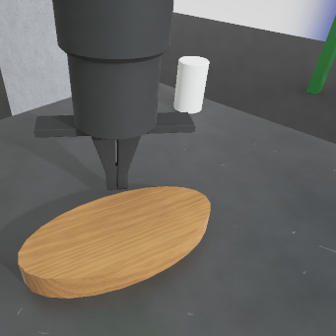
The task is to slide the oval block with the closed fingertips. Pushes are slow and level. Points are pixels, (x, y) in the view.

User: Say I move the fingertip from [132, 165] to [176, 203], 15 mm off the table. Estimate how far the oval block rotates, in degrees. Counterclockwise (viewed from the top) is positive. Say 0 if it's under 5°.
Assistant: -14
